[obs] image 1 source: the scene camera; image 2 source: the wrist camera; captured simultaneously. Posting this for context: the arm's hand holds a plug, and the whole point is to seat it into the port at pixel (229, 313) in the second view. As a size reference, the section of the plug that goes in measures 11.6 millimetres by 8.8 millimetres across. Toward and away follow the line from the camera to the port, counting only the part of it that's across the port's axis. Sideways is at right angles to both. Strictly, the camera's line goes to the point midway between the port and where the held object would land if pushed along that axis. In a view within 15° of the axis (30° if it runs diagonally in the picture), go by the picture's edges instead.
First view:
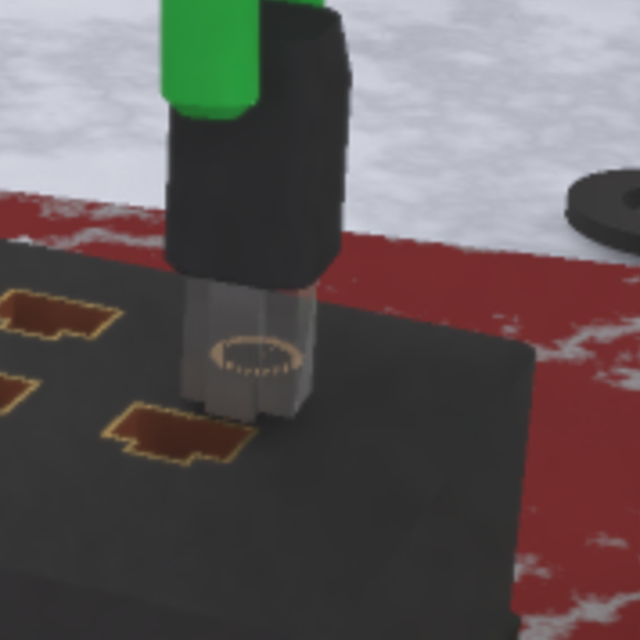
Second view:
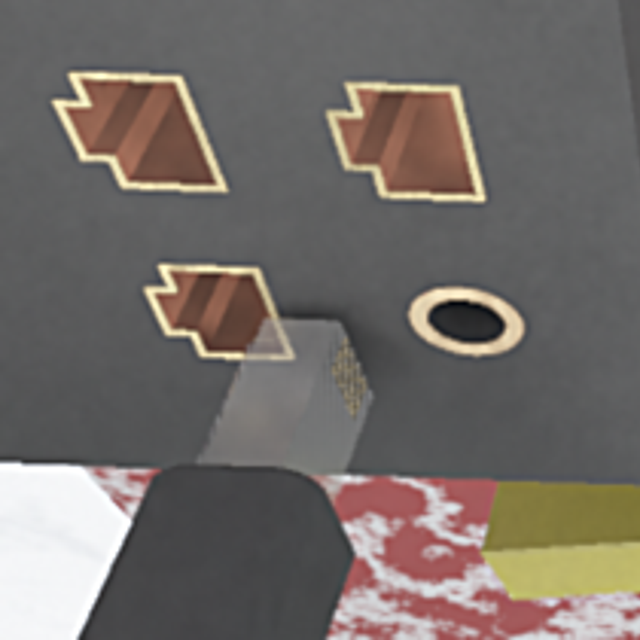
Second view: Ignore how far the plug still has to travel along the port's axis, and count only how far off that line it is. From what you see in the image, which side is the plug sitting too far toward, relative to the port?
The right
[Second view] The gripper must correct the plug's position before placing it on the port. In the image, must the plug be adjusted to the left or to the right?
To the left
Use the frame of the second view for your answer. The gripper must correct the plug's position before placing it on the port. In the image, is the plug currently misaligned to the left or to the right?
To the right
